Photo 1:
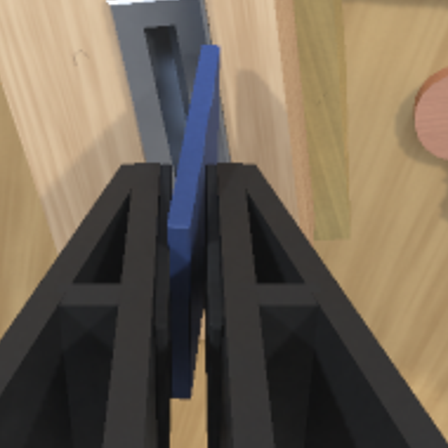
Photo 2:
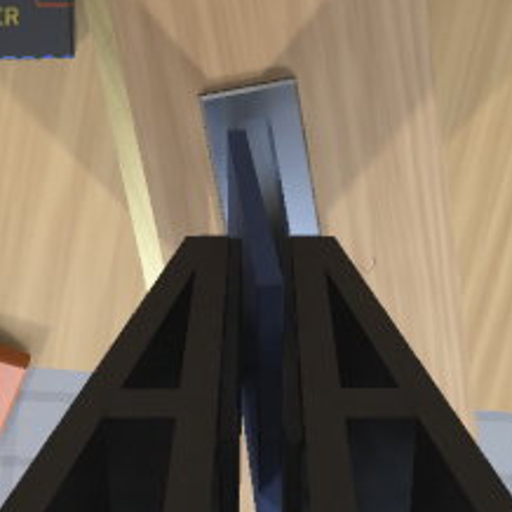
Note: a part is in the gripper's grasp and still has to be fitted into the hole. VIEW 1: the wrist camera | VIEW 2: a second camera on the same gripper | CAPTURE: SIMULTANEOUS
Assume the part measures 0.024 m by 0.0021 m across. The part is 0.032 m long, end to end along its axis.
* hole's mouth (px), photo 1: [177, 119]
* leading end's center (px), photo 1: [210, 131]
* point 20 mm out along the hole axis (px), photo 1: [156, 224]
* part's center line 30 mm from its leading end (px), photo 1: [182, 306]
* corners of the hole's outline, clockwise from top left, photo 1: [143, 27], [175, 24], [208, 199], [180, 201]
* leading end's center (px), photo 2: [237, 227]
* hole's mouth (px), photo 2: [271, 219]
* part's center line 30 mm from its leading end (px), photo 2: [267, 398]
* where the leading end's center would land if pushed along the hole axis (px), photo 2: [235, 220]
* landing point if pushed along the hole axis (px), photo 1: [211, 122]
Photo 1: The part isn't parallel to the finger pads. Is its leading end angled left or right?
right
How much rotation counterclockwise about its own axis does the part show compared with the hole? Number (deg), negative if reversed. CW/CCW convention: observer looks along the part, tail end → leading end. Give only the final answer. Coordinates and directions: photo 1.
-9
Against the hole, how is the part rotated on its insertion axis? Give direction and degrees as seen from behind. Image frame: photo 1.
Clockwise 9°
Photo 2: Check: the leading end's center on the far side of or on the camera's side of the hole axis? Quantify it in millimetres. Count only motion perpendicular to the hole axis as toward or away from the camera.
camera's side, 1.0 mm
